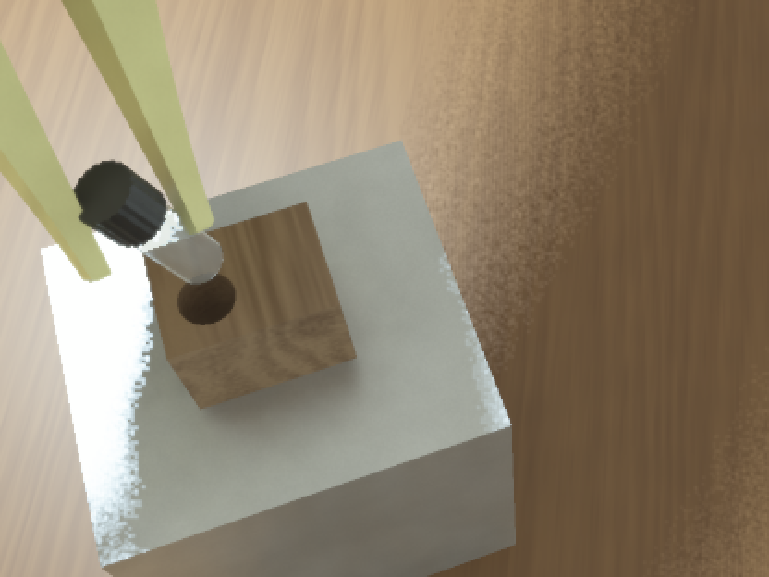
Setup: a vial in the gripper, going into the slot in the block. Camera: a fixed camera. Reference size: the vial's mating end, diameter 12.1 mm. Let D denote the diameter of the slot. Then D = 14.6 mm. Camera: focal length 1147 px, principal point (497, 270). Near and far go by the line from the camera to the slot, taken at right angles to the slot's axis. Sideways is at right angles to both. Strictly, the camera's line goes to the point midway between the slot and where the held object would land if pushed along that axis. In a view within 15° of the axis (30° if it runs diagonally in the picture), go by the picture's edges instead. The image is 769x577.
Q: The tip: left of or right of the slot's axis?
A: Right
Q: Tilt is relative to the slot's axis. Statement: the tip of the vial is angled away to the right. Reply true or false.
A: true
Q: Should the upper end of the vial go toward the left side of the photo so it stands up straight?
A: No
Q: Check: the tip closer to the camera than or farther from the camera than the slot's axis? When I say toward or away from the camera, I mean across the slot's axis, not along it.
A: Farther
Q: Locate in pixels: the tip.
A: (202, 262)
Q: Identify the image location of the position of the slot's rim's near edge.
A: (218, 321)
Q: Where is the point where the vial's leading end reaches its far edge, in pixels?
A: (194, 246)
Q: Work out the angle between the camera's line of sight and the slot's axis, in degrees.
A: 31°
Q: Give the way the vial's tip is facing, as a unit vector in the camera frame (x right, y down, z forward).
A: [0.32, 0.37, 0.87]
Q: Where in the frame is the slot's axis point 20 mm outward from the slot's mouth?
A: (185, 259)
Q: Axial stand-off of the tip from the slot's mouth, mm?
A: 12 mm
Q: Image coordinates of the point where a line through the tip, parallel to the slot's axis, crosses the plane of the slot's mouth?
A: (214, 285)
